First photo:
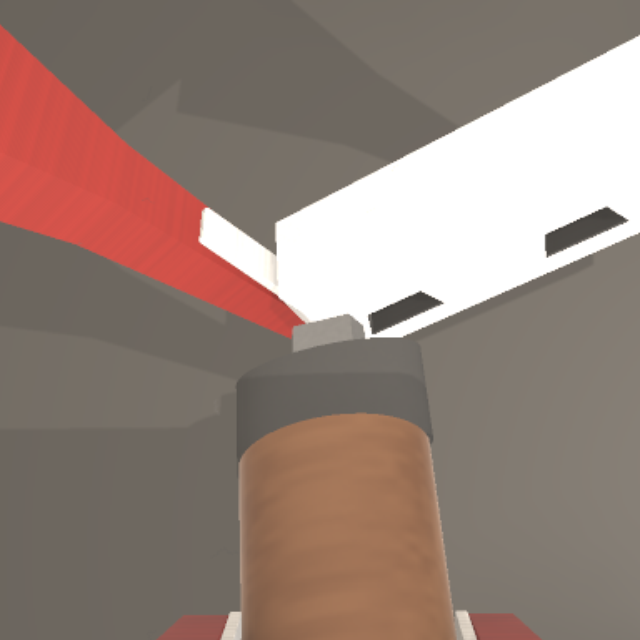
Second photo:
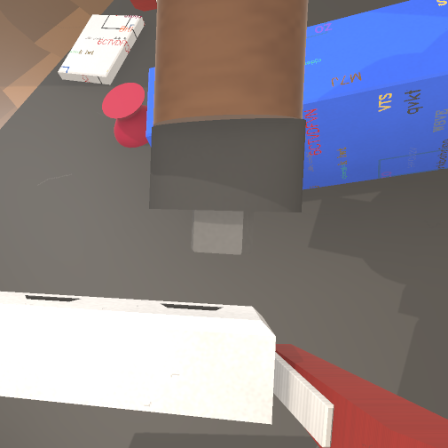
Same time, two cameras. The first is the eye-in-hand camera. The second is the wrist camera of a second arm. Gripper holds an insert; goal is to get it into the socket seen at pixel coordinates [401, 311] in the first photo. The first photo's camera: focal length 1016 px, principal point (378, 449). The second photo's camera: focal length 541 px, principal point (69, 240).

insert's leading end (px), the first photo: (324, 326)
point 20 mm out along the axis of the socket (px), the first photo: (416, 432)
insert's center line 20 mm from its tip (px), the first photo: (334, 465)
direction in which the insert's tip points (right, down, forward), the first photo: [-0.09, -0.83, 0.55]
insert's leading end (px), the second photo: (218, 252)
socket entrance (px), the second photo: (191, 307)
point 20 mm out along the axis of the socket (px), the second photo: (195, 195)
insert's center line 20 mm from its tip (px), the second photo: (224, 117)
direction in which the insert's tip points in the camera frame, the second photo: [-0.02, 1.00, 0.06]
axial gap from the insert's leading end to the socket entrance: 11 mm
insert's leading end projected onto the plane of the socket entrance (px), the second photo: (215, 326)
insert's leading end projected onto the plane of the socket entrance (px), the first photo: (319, 258)
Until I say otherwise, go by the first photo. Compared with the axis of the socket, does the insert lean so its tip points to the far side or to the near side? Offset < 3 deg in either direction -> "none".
none
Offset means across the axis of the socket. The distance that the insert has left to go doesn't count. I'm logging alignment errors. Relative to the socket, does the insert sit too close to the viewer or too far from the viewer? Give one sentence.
It sits too close to the viewer.
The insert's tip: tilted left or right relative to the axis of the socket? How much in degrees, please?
0.0 deg
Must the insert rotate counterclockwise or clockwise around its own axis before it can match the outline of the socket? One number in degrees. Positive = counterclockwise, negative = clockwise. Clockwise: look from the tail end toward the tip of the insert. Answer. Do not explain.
15.8
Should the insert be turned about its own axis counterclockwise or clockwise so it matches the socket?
counterclockwise
